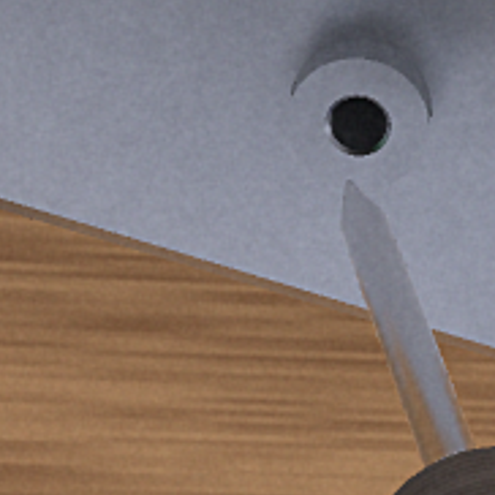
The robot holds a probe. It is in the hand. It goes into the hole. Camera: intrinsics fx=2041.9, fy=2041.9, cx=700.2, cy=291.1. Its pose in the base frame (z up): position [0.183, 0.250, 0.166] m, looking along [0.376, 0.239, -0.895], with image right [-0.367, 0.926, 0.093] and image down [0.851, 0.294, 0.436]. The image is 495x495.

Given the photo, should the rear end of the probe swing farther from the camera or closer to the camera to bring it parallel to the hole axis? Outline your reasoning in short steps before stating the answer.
Tip at [348, 182]
20 mm back along its center line: [422, 381]
If it were straight, that would be at [326, 320]
The difference has a component of 56.5 px farther from the camera
At about 15.51 px/mm, that's 56.5 / 15.51 = 3.6 mm
Its rear end leans asin(3.6 / 20) = 10° that way, so its tip points closer to the camera
=> Closer
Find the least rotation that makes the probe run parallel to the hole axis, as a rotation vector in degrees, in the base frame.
[19, -8, 0]
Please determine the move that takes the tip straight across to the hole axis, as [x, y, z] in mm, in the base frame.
[-0.2, 0.0, 0.0]
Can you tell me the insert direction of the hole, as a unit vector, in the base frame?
[0.00, 0.00, -1.00]
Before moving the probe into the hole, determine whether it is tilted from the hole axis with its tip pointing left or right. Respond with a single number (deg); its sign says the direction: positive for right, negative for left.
-17
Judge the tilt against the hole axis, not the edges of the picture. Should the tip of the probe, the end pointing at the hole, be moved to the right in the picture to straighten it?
Yes
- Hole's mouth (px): [358, 125]
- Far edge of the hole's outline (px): [353, 151]
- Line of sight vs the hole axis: 22 deg
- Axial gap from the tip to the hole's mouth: 9.8 mm
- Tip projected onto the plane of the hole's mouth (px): [357, 127]
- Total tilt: 20 deg
